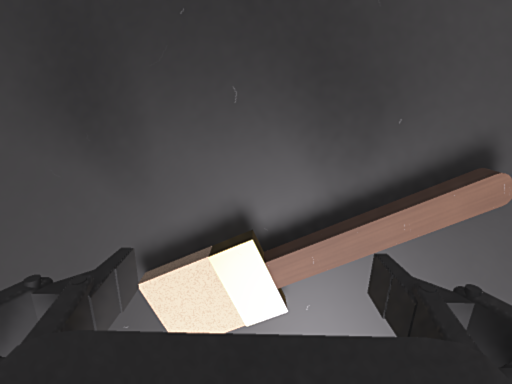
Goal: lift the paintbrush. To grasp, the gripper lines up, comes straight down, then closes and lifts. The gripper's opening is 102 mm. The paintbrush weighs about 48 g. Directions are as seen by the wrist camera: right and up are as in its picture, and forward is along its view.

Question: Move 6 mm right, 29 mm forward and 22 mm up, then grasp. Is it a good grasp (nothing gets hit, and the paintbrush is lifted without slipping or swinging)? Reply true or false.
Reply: false
